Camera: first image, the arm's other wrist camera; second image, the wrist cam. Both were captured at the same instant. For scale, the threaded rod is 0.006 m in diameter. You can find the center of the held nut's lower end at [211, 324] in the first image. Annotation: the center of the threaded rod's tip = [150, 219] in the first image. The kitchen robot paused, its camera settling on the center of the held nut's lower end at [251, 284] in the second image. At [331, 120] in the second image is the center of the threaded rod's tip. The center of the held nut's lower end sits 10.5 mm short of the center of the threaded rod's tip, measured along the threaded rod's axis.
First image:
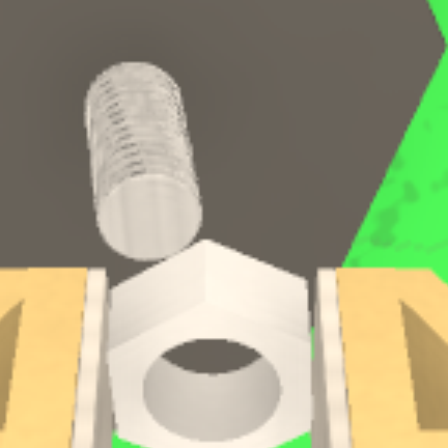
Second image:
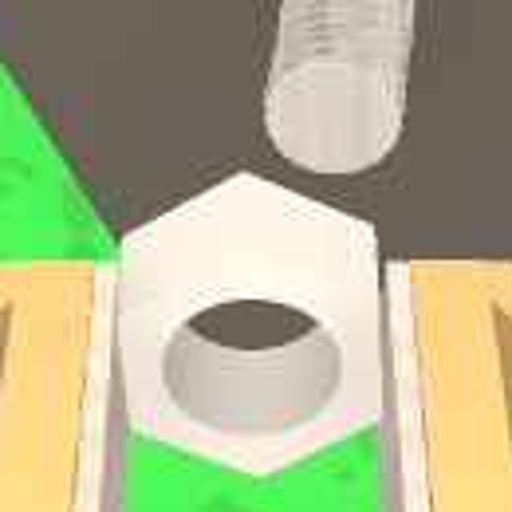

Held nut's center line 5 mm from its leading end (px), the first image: [211, 390]
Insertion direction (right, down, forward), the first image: [-0.11, -0.67, 0.74]
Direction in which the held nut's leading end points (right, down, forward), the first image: [0.00, -0.69, 0.73]
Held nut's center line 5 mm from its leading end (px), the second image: [251, 367]
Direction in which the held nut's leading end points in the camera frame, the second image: [0.00, -0.69, 0.73]
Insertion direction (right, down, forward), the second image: [0.11, -0.69, 0.71]
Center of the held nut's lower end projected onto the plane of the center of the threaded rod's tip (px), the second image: [279, 130]
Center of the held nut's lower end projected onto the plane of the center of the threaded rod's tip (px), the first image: [190, 207]

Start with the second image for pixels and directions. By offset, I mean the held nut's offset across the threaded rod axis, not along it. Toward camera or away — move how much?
1 mm toward the camera.

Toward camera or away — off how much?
1 mm away from the camera.

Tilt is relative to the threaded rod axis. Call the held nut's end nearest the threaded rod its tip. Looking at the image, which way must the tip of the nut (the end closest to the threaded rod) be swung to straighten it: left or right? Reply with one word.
right

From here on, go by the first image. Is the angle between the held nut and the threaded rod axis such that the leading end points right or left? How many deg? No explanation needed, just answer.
7 degrees right

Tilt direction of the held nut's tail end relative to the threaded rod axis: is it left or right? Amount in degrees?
7 degrees left
